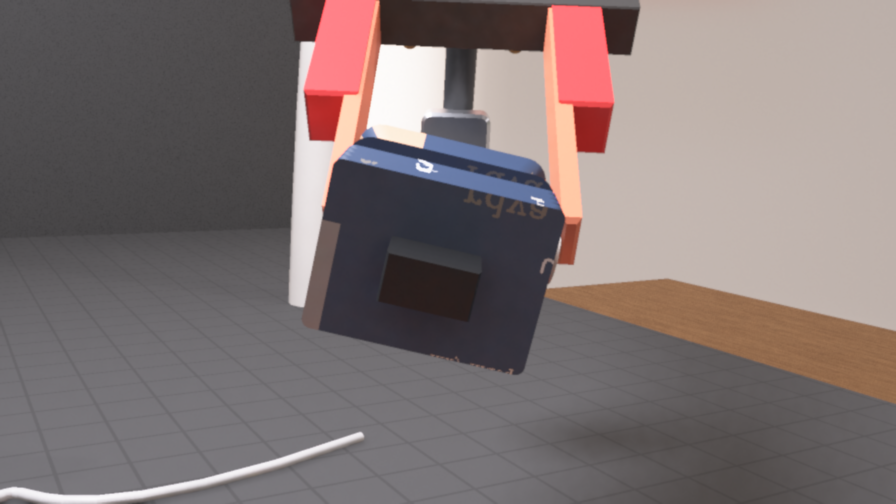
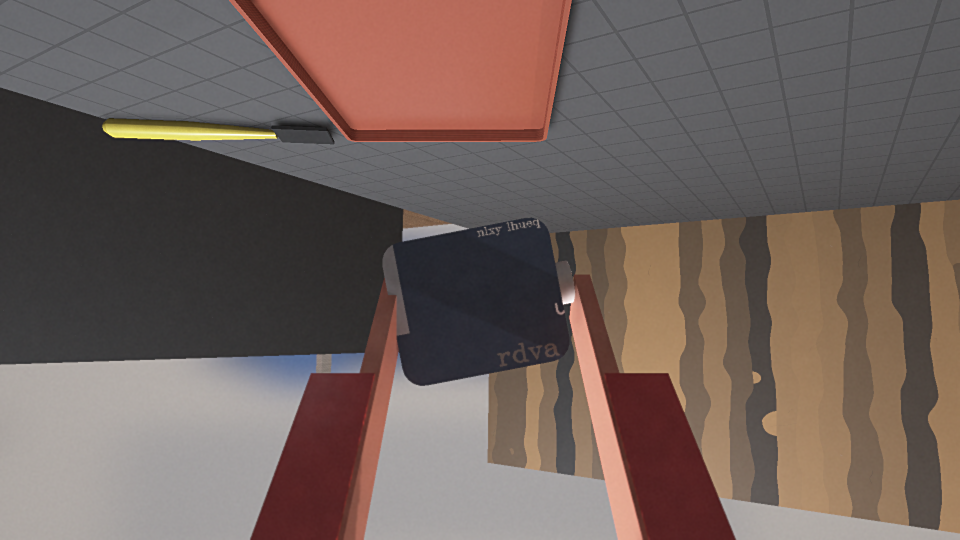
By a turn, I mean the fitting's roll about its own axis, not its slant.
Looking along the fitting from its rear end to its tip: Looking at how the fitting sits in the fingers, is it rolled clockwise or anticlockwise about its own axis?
anticlockwise
